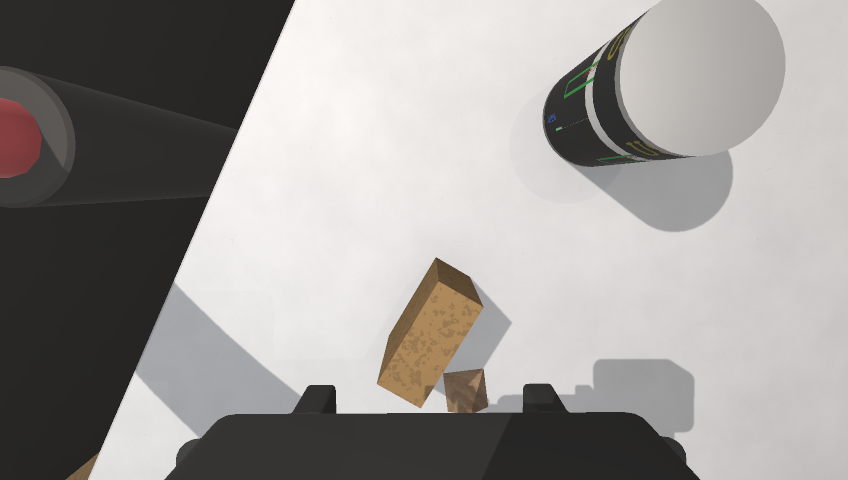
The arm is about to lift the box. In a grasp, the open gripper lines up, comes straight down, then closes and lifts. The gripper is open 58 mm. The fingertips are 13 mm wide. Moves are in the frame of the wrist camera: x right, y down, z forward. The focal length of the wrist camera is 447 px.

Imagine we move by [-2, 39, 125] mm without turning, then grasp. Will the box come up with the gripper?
No.

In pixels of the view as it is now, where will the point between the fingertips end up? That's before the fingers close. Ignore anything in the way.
[424, 395]
